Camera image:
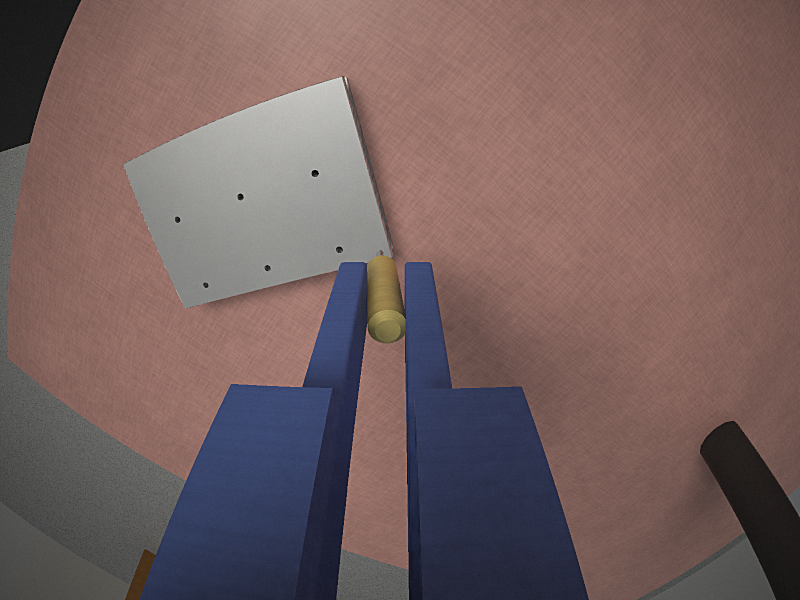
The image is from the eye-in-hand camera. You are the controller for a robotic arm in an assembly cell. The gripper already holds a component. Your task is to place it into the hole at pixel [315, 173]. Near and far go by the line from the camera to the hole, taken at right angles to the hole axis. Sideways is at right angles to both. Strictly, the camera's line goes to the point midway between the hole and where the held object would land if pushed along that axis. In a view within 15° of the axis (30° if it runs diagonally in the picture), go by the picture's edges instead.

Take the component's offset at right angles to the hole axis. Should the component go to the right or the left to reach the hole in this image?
The left

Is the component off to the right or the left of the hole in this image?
The right

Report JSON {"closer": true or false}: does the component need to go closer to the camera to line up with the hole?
{"closer": true}

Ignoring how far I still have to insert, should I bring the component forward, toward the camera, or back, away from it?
I should bring it forward.

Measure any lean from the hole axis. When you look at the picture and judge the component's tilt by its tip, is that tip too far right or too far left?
The tip is too far left.

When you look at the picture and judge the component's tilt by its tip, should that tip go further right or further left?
The tip should go further right.

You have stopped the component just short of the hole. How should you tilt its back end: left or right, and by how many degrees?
Left, 4°
